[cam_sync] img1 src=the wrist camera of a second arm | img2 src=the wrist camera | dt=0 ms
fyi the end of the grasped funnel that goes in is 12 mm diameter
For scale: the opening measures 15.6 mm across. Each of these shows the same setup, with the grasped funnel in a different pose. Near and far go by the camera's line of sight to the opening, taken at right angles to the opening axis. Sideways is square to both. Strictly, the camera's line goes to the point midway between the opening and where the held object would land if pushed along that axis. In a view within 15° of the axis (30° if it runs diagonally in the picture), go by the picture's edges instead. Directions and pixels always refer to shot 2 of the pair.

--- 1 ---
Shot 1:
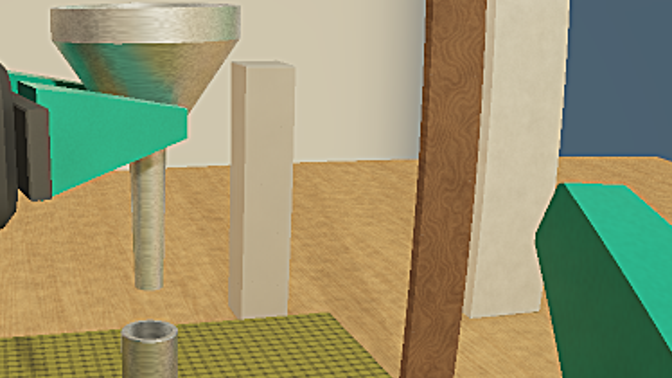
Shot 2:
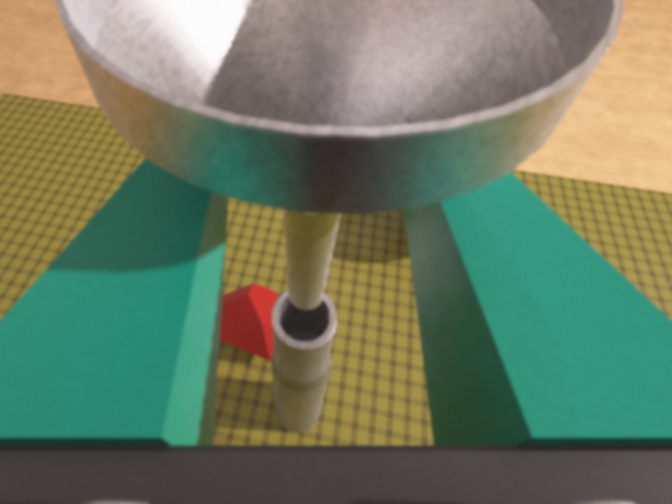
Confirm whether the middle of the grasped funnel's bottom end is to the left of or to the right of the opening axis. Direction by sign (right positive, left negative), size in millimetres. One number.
0.0
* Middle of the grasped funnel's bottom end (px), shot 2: x=305, y=292
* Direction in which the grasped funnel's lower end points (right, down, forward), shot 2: [0.00, 0.63, 0.77]

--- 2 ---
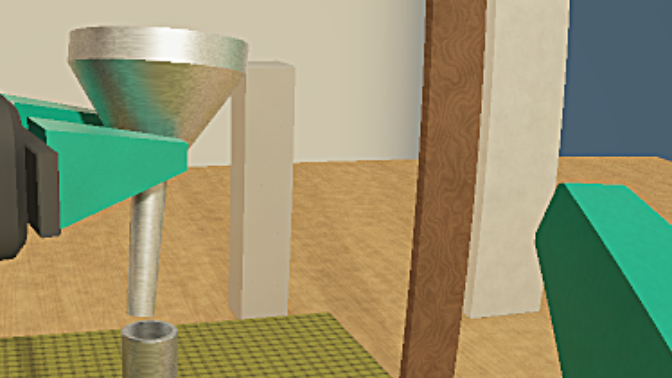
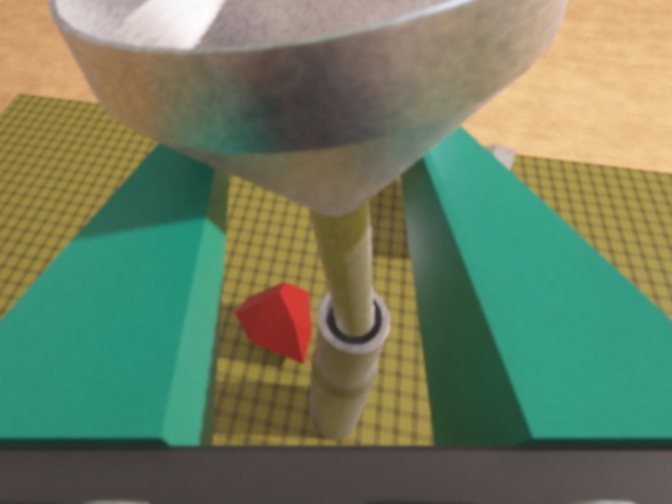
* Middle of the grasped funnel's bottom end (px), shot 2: x=354, y=318
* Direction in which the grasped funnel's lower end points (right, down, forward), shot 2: [0.17, 0.73, 0.67]

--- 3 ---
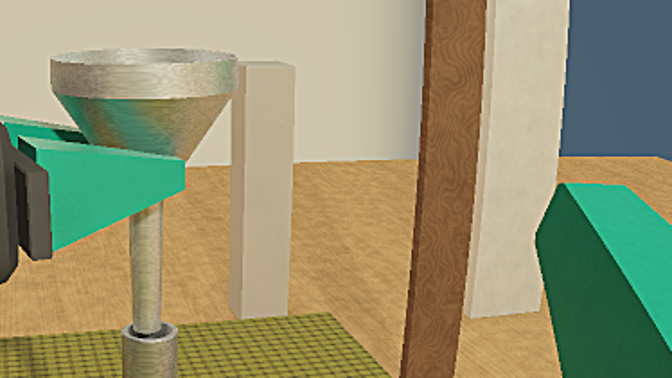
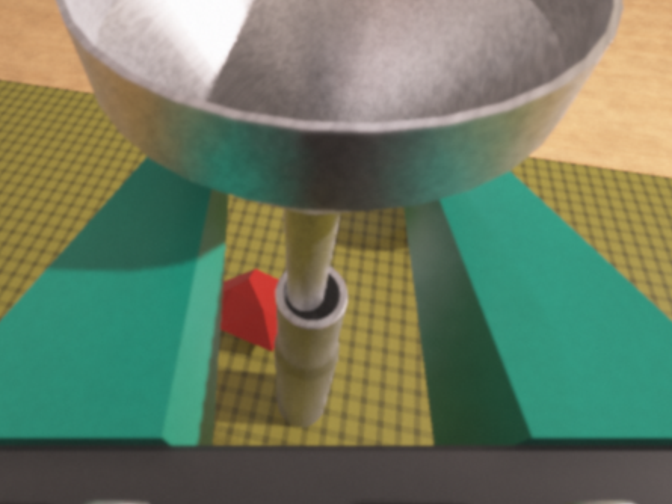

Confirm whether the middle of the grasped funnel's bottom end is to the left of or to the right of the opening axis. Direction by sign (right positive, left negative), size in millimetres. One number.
-1.6
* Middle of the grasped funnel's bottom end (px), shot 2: x=305, y=293
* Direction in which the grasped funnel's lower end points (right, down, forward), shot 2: [0.00, 0.64, 0.77]

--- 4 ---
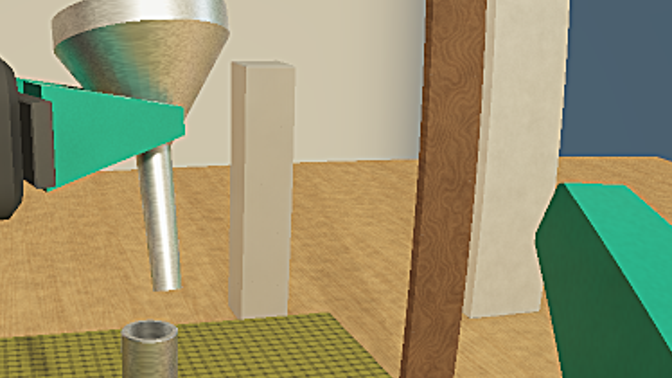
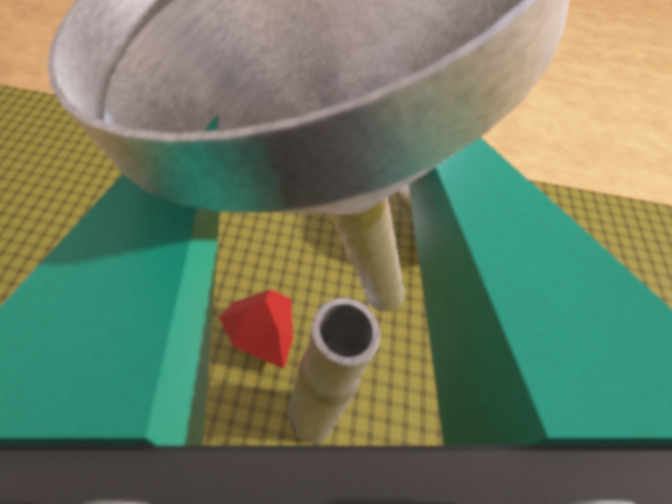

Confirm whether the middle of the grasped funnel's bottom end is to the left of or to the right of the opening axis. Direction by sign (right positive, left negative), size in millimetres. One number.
5.6
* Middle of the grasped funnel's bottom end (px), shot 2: x=385, y=294
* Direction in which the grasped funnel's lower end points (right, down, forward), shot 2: [0.29, 0.63, 0.72]

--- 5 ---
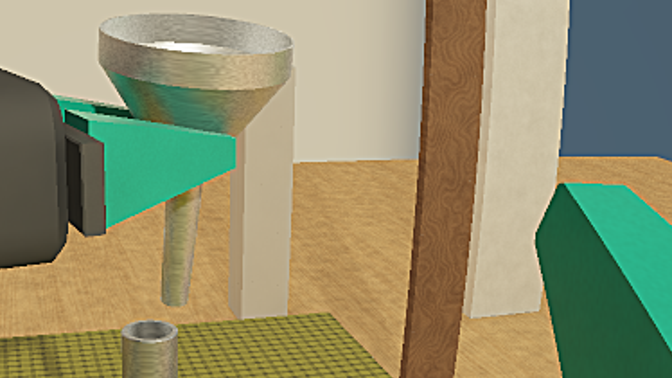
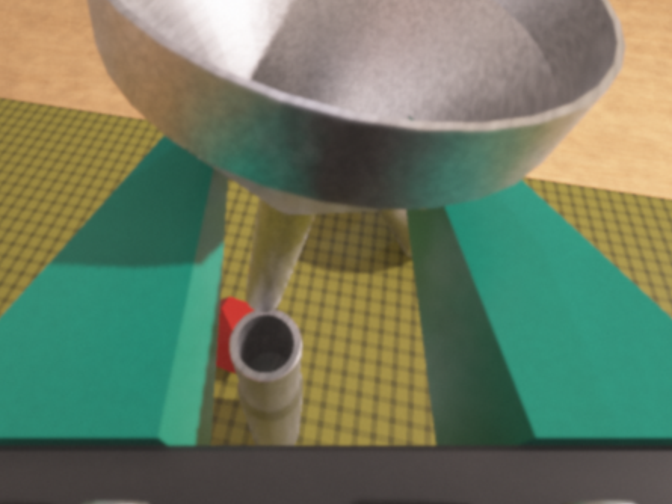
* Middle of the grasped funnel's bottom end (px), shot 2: x=263, y=295
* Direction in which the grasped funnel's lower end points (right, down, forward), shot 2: [-0.16, 0.64, 0.75]
